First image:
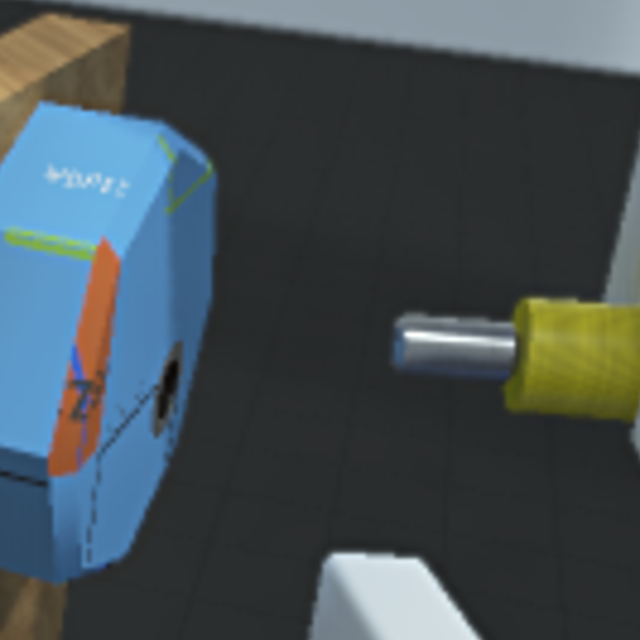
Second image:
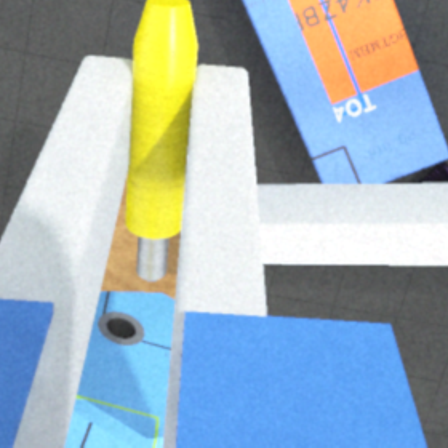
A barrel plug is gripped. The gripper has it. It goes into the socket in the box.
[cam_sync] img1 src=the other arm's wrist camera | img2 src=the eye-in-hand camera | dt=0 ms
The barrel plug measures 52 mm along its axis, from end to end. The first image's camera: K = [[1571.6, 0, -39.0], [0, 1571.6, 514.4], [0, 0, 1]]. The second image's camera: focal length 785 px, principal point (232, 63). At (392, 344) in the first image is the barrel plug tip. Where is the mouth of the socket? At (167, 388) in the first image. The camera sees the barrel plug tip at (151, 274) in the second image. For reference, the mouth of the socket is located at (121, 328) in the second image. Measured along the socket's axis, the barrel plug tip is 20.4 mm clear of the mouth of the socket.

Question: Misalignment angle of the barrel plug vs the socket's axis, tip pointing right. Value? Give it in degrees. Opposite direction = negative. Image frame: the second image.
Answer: 14

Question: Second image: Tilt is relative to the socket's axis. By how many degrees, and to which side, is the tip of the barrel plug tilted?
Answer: 14° to the right

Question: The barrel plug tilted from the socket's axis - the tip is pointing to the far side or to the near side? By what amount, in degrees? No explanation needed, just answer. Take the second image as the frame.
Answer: Far side, 4°

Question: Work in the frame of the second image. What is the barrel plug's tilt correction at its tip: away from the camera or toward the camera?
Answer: The tip needs 4° toward the camera.

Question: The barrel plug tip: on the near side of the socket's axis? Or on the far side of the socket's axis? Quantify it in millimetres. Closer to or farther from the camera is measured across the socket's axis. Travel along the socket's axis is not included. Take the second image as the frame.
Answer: Near side, 10 mm

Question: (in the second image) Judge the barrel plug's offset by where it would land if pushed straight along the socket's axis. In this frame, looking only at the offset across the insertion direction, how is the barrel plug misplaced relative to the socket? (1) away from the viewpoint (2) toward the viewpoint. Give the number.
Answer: 2

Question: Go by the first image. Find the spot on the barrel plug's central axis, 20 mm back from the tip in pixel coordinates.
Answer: (620, 362)

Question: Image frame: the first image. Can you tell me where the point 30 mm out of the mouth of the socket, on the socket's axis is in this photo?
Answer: (477, 461)

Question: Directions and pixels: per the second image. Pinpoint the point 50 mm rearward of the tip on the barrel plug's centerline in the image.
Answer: (167, 10)

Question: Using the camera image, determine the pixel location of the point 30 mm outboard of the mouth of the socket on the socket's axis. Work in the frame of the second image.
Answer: (168, 202)

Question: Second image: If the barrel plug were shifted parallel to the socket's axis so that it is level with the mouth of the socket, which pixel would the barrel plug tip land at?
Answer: (117, 362)

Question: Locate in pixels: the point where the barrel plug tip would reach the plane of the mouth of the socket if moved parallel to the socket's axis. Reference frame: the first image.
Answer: (179, 298)

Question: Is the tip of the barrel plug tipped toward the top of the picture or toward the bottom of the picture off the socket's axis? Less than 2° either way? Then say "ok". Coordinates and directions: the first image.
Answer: Down

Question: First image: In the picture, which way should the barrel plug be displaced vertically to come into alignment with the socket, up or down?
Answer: Down

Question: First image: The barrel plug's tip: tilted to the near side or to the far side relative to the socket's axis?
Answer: Near side
